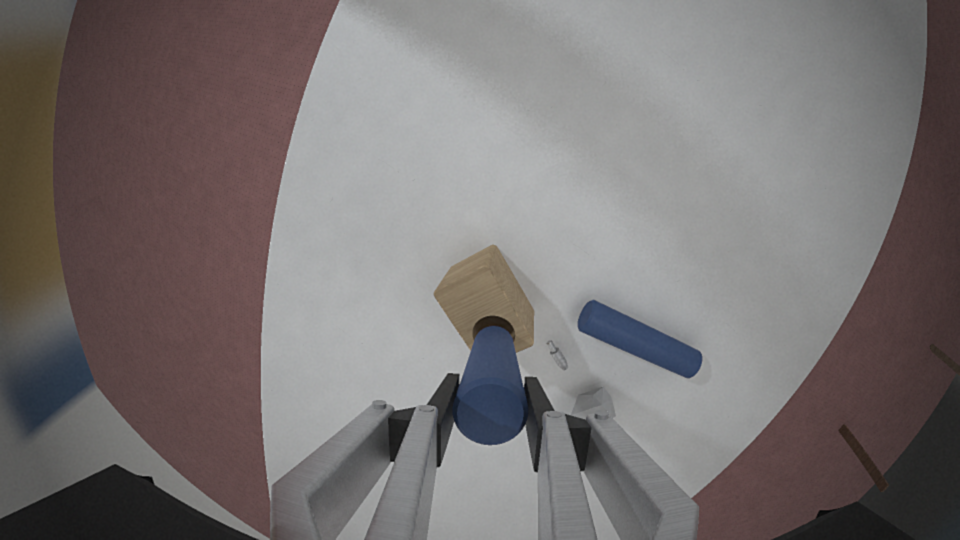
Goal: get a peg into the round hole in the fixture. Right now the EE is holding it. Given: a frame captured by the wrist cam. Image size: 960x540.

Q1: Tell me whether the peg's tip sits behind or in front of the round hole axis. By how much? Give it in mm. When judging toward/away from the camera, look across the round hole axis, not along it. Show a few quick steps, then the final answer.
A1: Tip at (493, 345), round hole at (493, 334)
Gap along the axis ≈ 6.4 mm
Pushed straight in, it lands at (494, 340)
Its miss has a component of 5.6 px away from the viewer
Scale that way ≈ 1.17 px/mm
Offset = 5.6 / 1.17 = 4.8 mm
So: Behind, 4.8 mm
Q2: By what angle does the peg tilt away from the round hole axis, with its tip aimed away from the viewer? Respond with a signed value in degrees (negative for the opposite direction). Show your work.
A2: If it were straight, the peg would be seen about 33° from end-on
It's seen about 12° from end-on
Its tail end leans 33 - 12 = 21° toward the viewer, so its tip points away from the viewer
So: +21
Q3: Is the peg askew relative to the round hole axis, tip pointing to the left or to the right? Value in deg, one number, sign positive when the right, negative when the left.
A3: -2
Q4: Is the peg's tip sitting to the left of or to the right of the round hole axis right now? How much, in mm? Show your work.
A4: Tip at (493, 345), round hole at (493, 334)
Gap along the axis ≈ 6.4 mm
Pushed straight in, it lands at (494, 340)
Its miss has a component of 2.2 px to the right
Scale that way ≈ 1.38 px/mm
Offset = 2.2 / 1.38 = 1.6 mm
So: Right, 1.6 mm
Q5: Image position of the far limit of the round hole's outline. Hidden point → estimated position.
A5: (489, 352)
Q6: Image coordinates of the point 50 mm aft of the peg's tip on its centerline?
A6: (492, 363)
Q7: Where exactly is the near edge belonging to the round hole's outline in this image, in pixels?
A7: (497, 316)
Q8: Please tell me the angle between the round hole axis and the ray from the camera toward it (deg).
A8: 31 degrees
